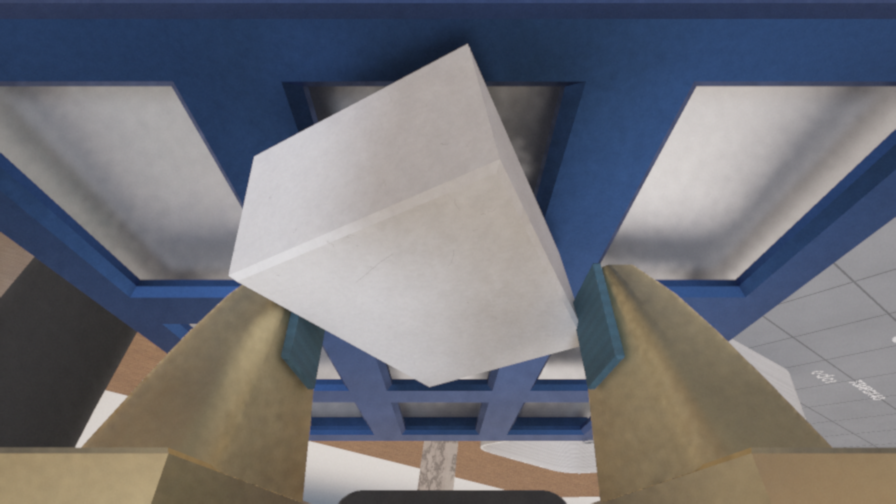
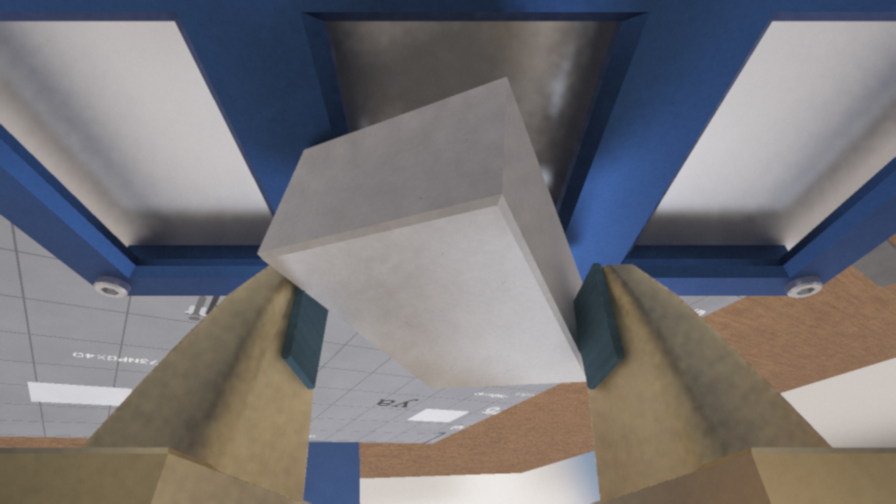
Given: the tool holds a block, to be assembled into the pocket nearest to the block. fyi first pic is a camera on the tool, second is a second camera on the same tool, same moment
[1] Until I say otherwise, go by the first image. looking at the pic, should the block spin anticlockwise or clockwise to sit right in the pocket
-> clockwise
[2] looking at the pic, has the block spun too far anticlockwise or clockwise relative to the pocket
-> anticlockwise
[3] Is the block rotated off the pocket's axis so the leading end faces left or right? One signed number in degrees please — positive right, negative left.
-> -6
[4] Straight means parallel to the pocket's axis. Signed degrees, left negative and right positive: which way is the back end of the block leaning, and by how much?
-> +6°
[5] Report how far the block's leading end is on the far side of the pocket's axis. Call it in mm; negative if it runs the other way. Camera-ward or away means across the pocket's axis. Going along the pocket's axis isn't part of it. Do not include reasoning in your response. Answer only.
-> -6.2
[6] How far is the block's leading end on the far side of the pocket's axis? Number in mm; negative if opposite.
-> -6.2
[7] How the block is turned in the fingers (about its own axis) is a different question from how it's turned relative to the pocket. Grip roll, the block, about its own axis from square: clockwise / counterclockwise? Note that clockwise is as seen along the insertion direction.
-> counterclockwise
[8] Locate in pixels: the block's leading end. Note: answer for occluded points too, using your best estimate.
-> (435, 210)
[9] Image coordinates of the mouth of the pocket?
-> (436, 221)
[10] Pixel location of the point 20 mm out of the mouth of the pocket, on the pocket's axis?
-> (435, 315)
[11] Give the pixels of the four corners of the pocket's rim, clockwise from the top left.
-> (300, 95), (567, 95), (513, 293), (361, 293)
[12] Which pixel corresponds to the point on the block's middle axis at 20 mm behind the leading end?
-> (449, 312)
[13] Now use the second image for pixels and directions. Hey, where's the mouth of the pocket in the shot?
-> (464, 188)
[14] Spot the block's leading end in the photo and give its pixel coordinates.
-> (463, 224)
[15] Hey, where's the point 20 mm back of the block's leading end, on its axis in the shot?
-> (453, 323)
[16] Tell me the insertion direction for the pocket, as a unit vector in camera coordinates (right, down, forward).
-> [0.00, -0.82, 0.57]
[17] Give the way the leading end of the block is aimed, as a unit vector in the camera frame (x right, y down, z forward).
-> [0.11, -0.81, 0.57]
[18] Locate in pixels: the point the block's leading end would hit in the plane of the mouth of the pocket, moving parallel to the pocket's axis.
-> (463, 212)
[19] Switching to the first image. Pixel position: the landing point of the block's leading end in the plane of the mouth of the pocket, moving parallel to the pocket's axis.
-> (435, 198)
